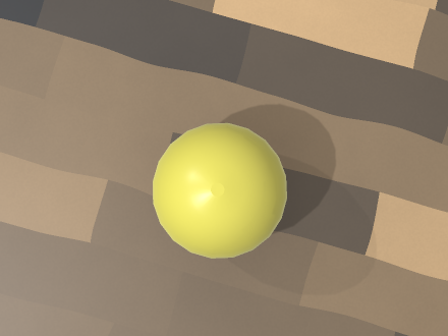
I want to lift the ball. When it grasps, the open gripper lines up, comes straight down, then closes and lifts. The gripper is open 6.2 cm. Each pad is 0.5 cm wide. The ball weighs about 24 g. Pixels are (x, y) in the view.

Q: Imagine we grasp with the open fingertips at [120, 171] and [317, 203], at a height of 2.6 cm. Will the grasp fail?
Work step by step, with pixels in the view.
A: Way in: clear.
The fingers overlap it by 1.7 cm from their tips.
Width at the pads: 4.0 cm
Once gripped, the pads press on it about 10° from head-on.
Weight: about 24 g
Center of mass: [219, 189], 0.1 cm horizontally from the middle of where it's gripped
The pads can hold that.
Answer: No
